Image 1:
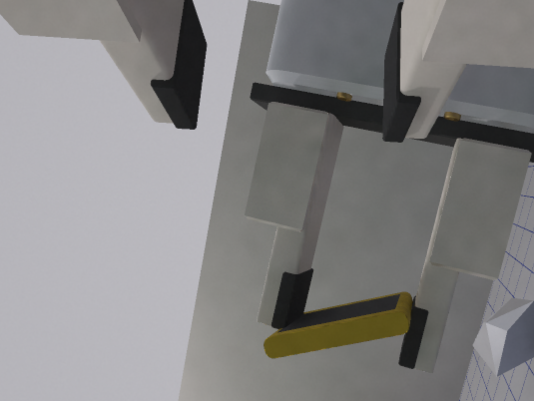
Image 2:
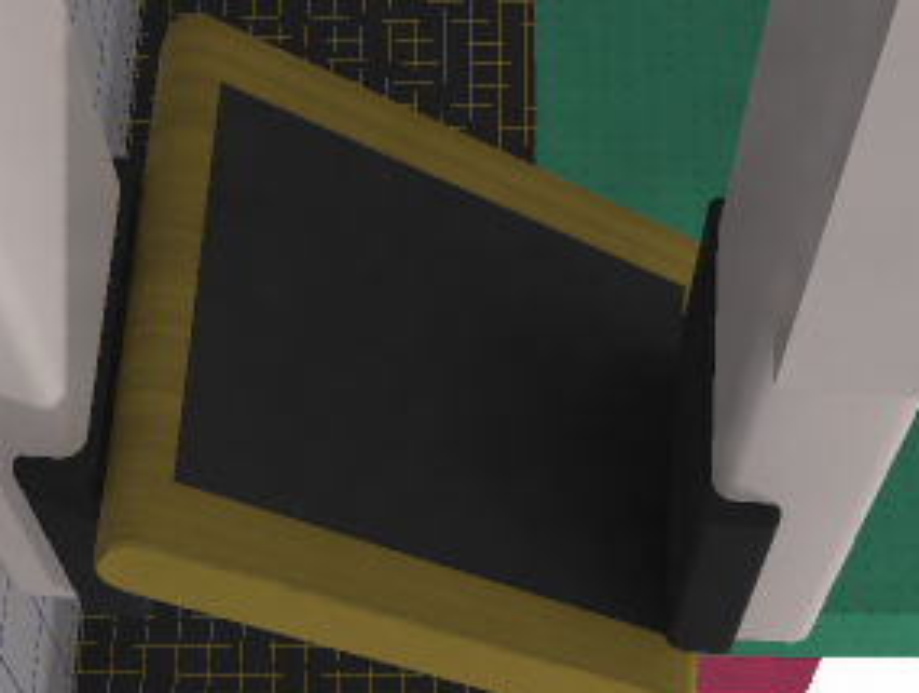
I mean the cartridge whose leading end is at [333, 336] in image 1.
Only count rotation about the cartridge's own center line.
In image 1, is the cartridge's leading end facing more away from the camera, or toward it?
toward
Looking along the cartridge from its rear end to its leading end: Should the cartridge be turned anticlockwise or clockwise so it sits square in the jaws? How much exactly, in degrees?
anticlockwise, 27 deg
